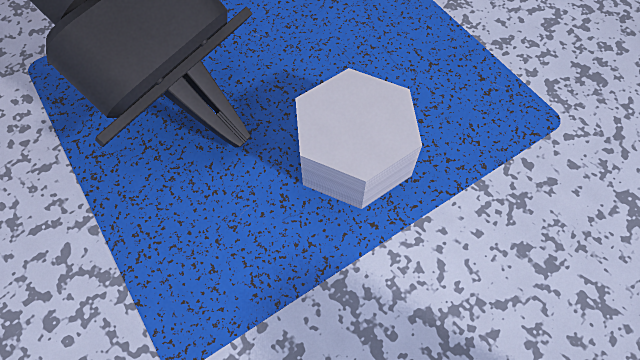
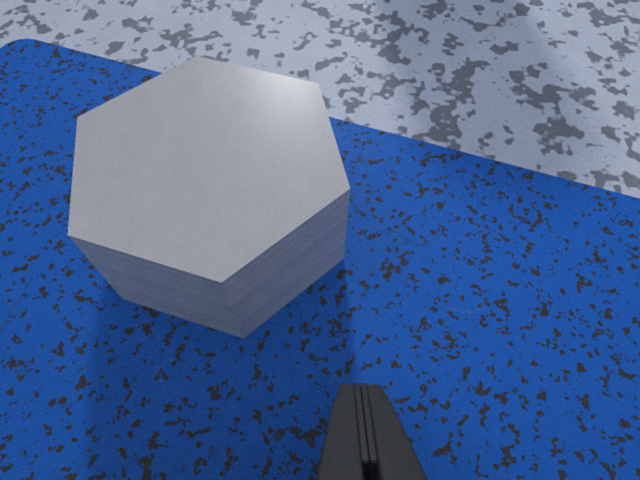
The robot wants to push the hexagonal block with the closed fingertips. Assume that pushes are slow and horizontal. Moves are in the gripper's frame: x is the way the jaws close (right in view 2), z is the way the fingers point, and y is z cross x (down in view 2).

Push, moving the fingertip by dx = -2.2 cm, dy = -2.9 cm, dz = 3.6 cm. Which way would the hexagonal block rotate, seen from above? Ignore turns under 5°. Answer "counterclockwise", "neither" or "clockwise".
counterclockwise

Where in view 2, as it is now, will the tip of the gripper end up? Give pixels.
[281, 236]

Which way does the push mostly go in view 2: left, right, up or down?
up

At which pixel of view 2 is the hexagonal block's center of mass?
[219, 192]
